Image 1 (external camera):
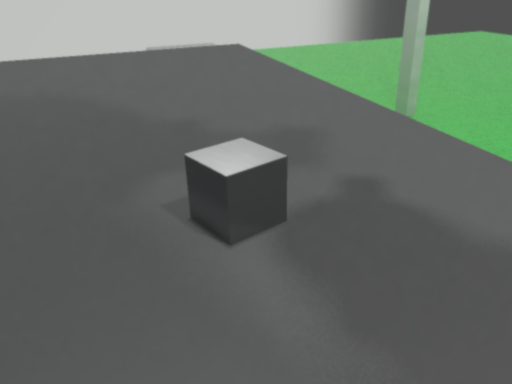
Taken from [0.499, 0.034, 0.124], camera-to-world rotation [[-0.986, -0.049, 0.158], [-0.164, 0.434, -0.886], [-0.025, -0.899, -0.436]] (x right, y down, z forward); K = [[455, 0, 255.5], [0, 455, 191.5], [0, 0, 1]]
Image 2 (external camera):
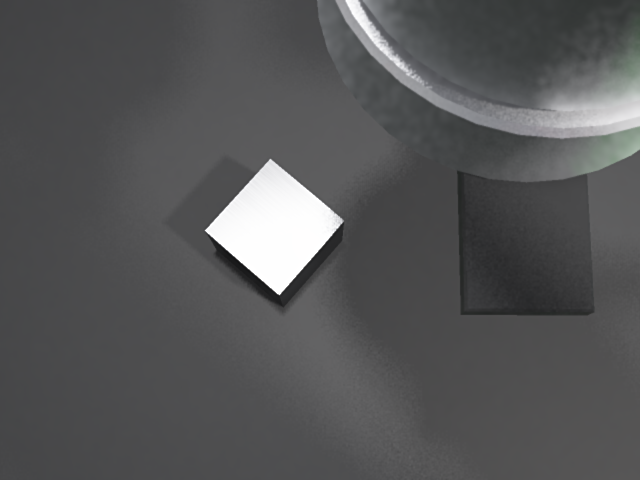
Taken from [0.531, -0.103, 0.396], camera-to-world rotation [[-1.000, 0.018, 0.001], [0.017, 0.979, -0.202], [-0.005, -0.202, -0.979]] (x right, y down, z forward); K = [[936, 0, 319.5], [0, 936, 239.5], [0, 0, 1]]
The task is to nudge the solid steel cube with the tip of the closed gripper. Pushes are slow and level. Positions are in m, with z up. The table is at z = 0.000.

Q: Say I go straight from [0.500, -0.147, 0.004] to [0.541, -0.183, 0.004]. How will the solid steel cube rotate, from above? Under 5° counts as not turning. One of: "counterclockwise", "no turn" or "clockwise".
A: counterclockwise
